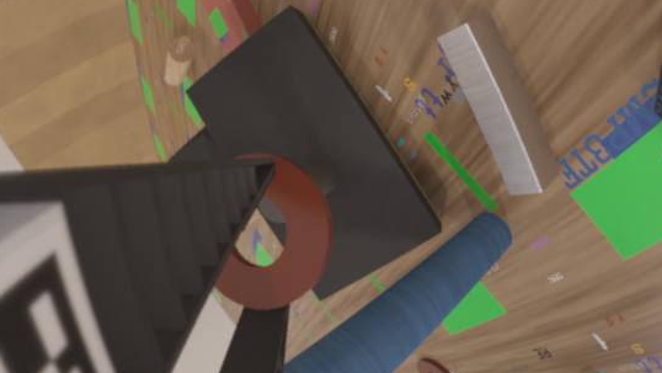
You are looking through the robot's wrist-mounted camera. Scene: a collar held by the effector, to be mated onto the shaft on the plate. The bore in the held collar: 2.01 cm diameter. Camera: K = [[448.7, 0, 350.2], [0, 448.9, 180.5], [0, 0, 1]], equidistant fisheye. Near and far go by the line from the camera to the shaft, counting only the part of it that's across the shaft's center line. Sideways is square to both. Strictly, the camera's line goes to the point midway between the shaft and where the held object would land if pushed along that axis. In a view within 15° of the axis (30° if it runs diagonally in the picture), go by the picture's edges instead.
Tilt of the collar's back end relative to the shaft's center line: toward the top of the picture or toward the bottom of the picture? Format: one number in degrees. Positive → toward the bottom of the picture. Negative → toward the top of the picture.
-13
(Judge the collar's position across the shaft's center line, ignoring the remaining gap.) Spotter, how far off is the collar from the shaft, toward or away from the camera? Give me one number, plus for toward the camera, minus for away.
+2.1 mm
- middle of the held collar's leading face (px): (261,231)
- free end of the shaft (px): (277,201)
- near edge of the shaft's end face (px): (294,191)
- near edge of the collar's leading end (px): (324,194)
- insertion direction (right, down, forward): [0.20, -0.15, 0.97]
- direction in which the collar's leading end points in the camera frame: [0.30, 0.04, 0.95]
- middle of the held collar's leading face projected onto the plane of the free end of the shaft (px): (290,211)
